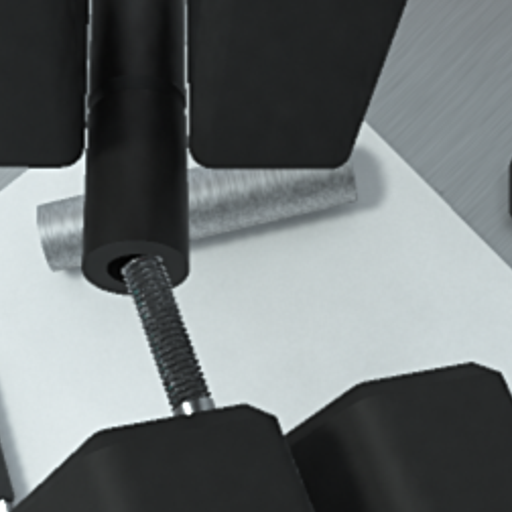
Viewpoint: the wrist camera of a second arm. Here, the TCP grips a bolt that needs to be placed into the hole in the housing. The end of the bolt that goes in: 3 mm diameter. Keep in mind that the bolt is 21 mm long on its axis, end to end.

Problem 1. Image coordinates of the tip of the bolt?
(141, 264)

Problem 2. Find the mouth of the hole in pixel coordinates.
(135, 269)

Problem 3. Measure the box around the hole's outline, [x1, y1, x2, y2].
[106, 254, 165, 284]

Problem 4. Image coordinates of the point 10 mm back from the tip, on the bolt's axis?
(188, 394)

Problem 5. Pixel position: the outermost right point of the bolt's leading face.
(161, 258)

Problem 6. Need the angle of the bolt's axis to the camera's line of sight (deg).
68

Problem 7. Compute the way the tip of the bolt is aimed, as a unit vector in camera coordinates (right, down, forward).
[-0.30, -0.86, 0.41]

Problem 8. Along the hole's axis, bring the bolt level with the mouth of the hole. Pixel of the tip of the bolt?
(141, 247)

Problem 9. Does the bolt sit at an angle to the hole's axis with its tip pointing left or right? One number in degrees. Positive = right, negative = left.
-19

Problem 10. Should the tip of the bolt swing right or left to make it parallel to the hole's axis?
Right

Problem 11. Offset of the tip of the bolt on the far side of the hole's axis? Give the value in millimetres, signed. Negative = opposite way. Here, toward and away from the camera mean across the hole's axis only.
-3.2

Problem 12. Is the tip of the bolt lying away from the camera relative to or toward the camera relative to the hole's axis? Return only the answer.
Toward

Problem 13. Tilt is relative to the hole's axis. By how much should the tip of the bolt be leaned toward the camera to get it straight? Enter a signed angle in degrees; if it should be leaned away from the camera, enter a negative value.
-8°

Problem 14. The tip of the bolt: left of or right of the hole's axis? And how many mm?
0.4 mm right
